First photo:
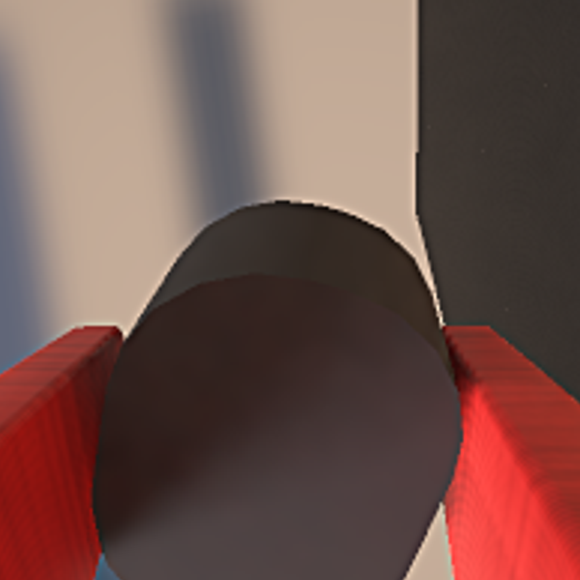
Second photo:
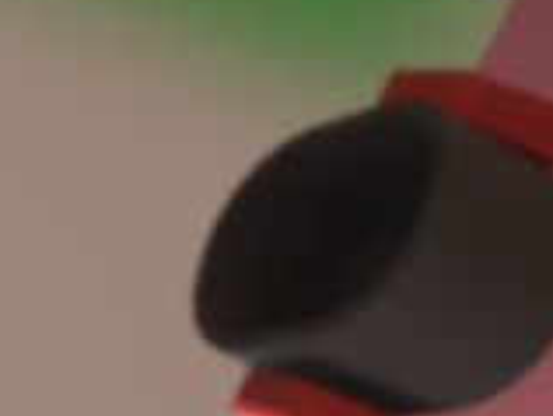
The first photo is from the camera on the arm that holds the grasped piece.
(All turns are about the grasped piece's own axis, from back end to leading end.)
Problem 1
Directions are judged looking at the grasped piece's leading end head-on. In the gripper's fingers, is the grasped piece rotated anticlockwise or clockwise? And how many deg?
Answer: 16° anticlockwise
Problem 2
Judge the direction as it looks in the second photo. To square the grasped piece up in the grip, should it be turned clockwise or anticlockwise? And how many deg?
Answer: 16° clockwise
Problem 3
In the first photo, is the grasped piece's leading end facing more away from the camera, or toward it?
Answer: Away
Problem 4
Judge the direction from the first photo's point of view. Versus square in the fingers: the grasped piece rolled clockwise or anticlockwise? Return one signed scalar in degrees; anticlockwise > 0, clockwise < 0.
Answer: -16
